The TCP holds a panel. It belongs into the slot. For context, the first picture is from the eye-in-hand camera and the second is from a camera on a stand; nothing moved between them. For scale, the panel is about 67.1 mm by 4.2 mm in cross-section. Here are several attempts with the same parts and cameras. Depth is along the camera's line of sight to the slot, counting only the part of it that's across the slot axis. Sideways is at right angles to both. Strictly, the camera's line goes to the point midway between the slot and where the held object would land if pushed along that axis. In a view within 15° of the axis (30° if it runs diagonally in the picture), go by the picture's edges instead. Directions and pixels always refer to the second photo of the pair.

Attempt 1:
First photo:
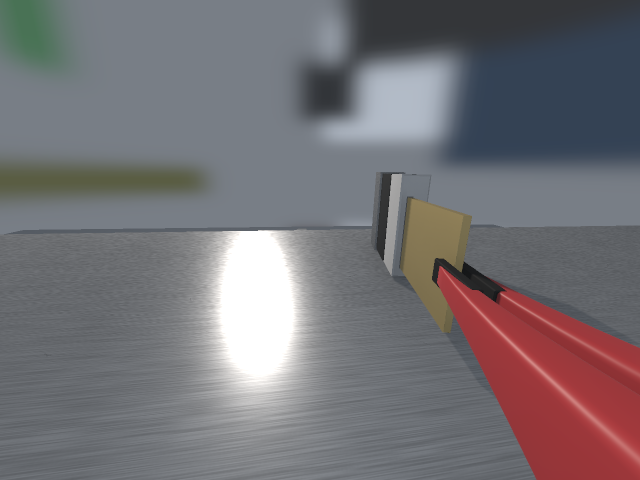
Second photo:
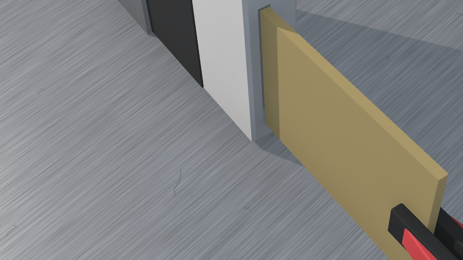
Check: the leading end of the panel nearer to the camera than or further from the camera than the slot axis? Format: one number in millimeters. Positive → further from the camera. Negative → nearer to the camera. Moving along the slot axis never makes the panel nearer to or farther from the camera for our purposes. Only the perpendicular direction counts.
0

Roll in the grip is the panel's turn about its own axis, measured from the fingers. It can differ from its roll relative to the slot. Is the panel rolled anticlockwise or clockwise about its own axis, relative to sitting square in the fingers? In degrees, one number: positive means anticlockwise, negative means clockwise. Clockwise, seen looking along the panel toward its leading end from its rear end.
0.0
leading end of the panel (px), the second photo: (266, 69)
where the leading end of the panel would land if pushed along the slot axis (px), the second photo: (266, 69)
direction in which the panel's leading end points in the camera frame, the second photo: [-0.54, -0.62, 0.56]

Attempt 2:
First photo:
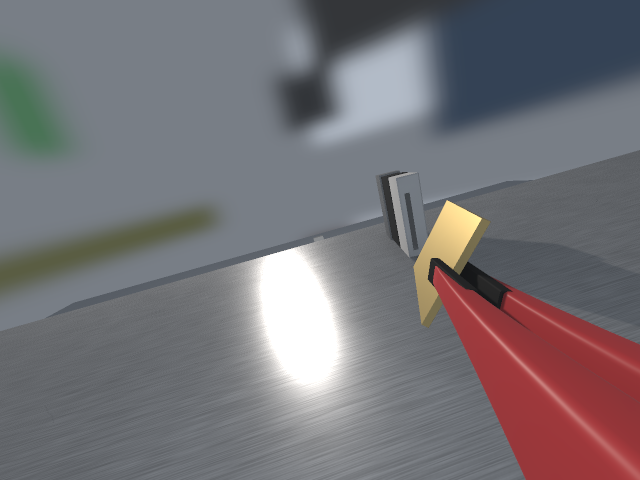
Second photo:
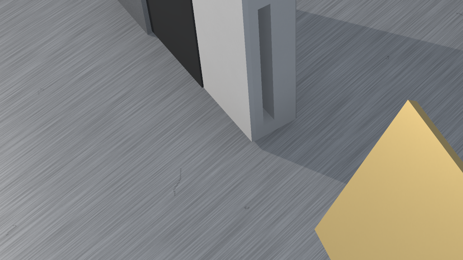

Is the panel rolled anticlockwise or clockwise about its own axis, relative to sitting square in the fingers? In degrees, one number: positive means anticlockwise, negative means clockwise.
-17.2
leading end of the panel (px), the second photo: (362, 168)
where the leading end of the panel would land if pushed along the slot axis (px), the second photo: (265, 70)
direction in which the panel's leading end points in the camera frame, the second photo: [-0.33, -0.67, 0.67]
